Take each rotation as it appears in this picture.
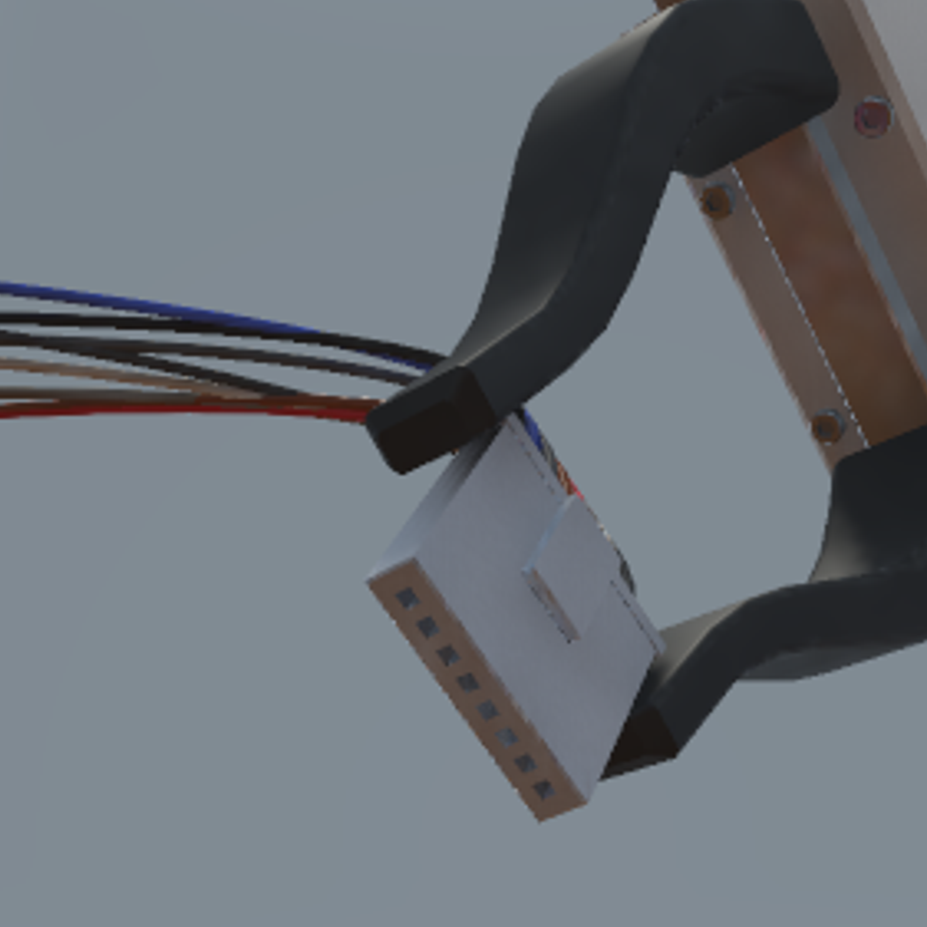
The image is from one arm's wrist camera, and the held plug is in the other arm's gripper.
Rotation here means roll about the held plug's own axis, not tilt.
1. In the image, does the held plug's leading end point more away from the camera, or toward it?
toward

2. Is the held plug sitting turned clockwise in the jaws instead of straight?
no

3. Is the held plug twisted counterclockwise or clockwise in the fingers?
counterclockwise
